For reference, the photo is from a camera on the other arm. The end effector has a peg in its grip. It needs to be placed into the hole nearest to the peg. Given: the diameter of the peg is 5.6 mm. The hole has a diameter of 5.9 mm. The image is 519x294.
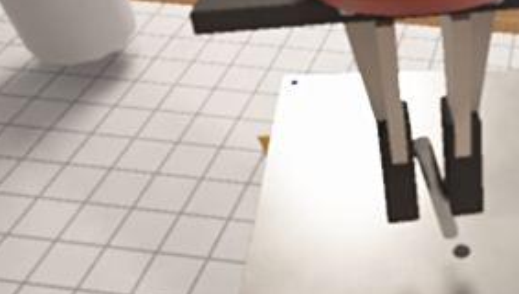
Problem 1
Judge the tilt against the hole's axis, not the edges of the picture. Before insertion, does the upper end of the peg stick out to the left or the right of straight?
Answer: left

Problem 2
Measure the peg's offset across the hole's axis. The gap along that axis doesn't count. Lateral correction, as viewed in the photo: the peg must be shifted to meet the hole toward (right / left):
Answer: Right

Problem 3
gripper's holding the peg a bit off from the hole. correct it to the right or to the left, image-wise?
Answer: to the right

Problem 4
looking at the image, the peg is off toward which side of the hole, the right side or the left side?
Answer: the left side

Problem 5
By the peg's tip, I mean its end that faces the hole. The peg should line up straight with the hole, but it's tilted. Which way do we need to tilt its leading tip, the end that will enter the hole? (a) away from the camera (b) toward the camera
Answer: b

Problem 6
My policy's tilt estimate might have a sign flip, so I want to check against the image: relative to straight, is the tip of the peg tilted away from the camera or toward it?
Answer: The tip is tilted away from the camera.

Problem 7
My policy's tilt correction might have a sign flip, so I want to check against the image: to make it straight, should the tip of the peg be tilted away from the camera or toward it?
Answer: The tip should be tilted toward the camera.
